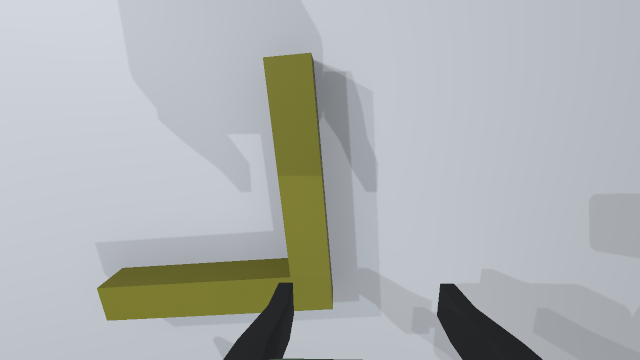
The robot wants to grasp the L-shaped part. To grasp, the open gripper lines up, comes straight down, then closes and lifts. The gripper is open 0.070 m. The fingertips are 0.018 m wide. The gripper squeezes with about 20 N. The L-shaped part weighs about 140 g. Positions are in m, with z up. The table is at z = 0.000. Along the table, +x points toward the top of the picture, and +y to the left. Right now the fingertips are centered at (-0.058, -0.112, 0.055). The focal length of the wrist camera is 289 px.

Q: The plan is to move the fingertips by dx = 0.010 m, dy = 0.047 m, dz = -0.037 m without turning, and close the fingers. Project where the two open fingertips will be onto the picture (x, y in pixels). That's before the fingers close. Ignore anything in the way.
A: (223, 244) and (337, 244)

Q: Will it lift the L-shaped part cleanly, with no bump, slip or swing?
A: Yes

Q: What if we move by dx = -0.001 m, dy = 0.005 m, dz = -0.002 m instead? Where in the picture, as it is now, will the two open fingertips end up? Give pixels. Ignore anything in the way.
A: (284, 297) and (427, 298)

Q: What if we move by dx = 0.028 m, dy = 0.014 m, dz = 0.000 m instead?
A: (261, 246) and (413, 246)

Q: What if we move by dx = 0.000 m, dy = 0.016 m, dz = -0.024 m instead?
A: (271, 270) and (394, 271)

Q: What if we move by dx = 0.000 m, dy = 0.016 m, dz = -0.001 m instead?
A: (261, 296) and (404, 297)

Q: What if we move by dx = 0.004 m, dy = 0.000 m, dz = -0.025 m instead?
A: (298, 263) and (422, 264)

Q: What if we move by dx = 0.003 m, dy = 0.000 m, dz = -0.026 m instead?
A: (298, 263) and (422, 264)
